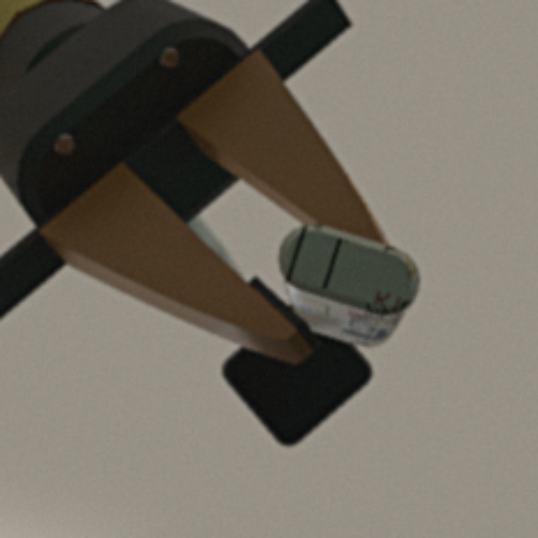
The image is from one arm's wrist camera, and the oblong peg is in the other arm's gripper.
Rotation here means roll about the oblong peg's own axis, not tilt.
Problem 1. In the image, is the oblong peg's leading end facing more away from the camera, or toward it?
toward

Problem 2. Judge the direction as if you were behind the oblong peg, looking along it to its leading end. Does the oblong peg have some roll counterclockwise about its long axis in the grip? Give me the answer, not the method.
no

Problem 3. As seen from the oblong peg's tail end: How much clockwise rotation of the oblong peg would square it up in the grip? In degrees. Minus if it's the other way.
-32
